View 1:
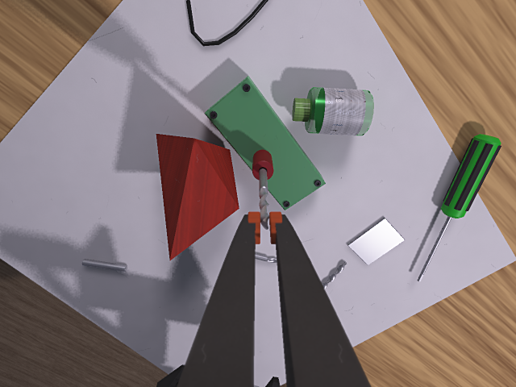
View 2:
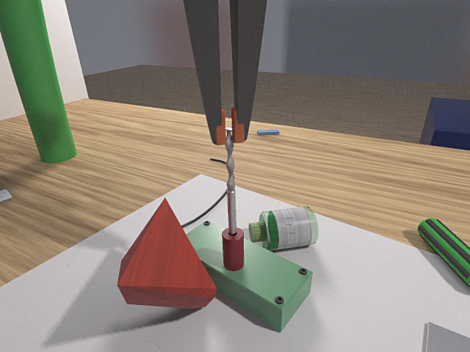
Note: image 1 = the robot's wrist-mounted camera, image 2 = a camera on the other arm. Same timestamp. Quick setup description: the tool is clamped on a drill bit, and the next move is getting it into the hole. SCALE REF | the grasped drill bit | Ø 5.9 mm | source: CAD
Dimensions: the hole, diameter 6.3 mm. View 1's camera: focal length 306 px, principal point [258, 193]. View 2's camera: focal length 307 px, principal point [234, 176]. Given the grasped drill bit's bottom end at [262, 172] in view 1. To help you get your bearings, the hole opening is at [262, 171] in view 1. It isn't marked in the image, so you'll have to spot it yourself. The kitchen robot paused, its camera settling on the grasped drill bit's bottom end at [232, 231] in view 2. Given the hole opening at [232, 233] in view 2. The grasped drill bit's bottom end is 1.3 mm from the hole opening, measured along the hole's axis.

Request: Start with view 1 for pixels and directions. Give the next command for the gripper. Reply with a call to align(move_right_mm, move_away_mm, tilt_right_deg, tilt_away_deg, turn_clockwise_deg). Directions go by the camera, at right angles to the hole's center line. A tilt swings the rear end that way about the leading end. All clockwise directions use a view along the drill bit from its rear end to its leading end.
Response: align(0.1, -0.1, 0, 0, 0)
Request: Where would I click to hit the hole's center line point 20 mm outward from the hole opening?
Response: [263, 181]
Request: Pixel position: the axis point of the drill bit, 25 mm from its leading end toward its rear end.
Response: [263, 184]
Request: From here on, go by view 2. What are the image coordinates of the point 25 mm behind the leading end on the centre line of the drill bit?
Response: [231, 203]
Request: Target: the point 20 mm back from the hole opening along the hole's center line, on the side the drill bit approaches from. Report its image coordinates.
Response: [231, 211]
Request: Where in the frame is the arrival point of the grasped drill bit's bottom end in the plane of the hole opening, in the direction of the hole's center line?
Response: [232, 233]
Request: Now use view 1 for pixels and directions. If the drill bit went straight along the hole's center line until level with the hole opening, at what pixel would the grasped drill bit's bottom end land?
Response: [262, 171]
